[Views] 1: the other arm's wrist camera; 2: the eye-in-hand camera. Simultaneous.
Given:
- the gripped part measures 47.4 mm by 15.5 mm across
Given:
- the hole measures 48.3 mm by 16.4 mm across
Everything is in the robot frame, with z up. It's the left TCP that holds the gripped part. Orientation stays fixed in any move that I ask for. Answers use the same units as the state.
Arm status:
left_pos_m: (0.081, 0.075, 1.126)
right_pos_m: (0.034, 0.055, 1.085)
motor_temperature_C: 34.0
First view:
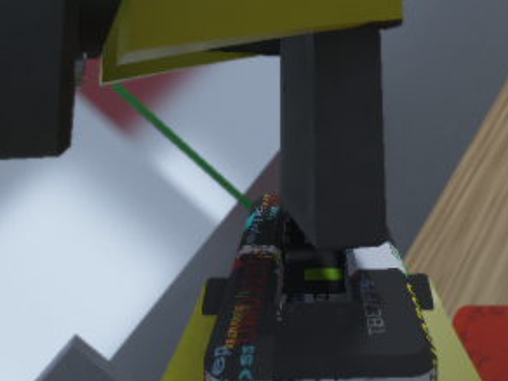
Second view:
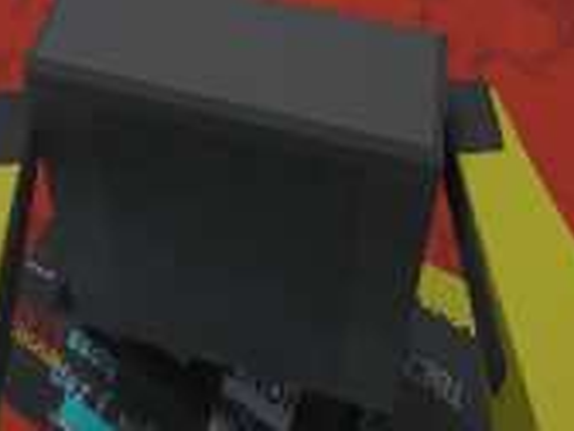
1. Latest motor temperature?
34.0 C
